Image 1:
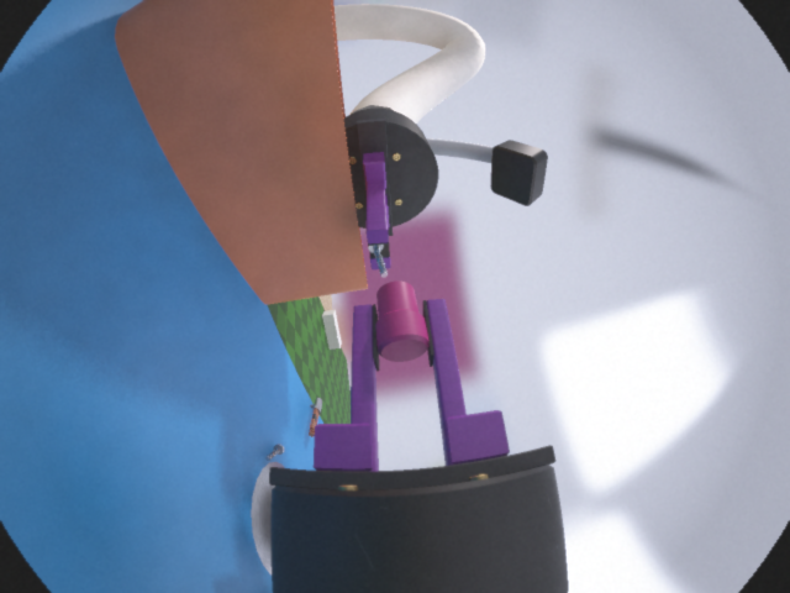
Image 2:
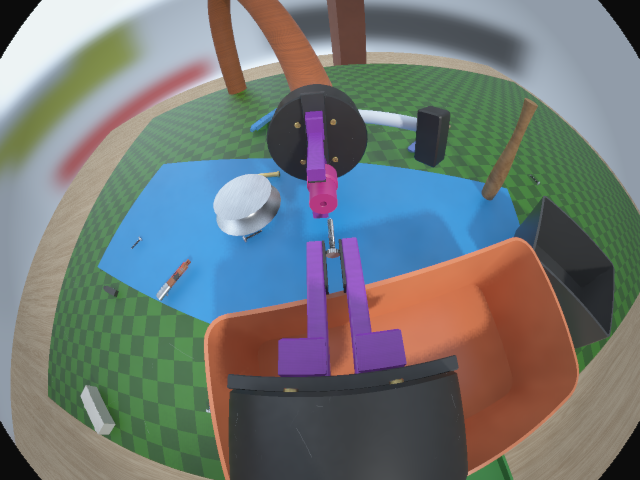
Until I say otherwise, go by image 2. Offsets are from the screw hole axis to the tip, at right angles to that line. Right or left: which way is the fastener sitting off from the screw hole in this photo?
right
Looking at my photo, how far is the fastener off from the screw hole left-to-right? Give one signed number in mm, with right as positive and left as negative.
+3 mm
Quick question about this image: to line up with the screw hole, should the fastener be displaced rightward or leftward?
It should be displaced leftward.
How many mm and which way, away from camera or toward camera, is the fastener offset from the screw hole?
4 mm away from the camera.
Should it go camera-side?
Yes.
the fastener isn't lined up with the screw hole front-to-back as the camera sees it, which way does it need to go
forward, toward the camera
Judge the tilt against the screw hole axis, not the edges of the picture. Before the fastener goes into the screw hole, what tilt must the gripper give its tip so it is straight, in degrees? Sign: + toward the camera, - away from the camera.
-7°
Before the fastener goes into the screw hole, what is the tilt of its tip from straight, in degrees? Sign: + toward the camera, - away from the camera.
+7°
